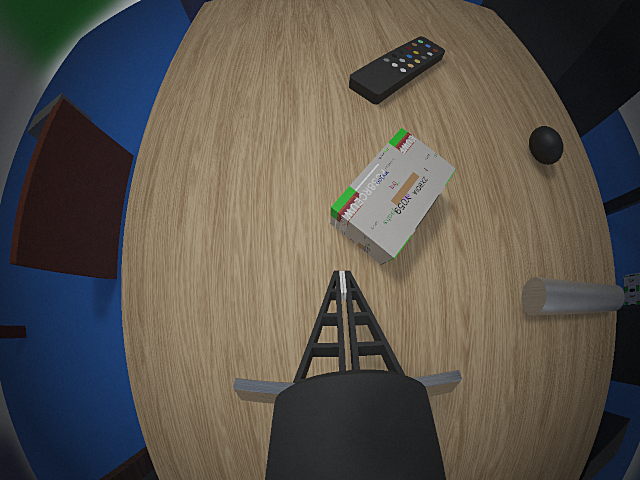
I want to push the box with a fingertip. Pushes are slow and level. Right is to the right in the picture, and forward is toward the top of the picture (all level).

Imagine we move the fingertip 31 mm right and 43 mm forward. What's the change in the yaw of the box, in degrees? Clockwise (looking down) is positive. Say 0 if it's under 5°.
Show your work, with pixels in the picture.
The push goes from [341, 274] to [382, 214].
In the picture, it goes mostly up.
The center of mass is at [392, 196]. Projected to the push's height, it's at [395, 193].
The push's line passes through the center of mass.
Pushing up, through the center of mass, slides it with almost no turn.
Answer: 0
